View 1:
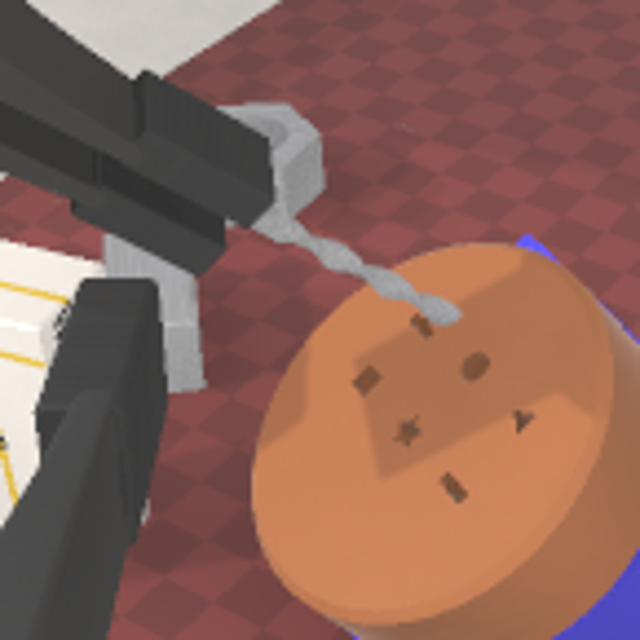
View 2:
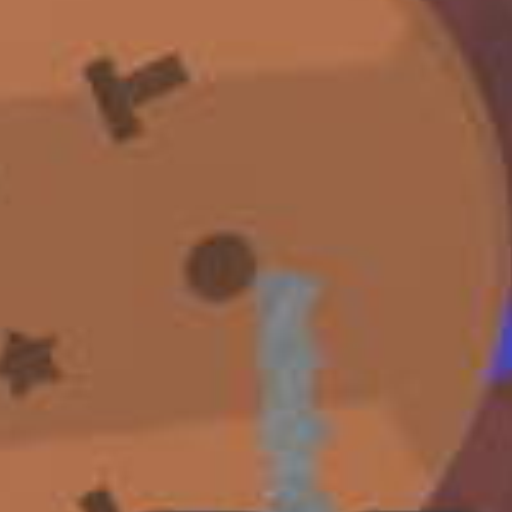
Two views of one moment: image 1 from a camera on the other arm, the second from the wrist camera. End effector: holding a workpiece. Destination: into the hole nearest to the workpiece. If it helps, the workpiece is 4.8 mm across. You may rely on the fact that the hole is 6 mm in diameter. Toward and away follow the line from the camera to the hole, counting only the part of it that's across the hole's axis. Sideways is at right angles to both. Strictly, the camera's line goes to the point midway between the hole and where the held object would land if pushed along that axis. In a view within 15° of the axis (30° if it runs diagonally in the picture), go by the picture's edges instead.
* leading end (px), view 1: x=452, y=318
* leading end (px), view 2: x=288, y=283
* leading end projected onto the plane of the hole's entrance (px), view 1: x=481, y=346
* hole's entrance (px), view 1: x=475, y=366
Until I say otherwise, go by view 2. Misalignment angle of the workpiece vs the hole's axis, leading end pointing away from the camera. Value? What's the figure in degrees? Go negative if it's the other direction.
11
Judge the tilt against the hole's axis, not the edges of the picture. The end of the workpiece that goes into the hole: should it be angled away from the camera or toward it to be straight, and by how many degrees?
Toward the camera, 11°
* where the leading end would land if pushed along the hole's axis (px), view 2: x=249, y=224
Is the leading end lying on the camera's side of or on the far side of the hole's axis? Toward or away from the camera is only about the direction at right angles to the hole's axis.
camera's side
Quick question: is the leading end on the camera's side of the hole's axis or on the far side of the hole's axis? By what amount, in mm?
camera's side, 2.0 mm
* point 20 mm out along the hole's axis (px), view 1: x=417, y=313
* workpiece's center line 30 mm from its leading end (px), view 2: x=297, y=465
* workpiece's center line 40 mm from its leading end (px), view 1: x=276, y=225
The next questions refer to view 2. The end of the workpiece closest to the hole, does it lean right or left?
It leans right.
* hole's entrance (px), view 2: x=221, y=267
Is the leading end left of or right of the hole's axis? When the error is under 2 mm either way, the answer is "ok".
right
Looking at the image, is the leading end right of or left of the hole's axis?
right
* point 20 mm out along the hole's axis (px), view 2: x=295, y=388
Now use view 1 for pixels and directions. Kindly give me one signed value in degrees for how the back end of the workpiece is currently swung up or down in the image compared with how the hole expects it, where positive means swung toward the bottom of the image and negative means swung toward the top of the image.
+13°
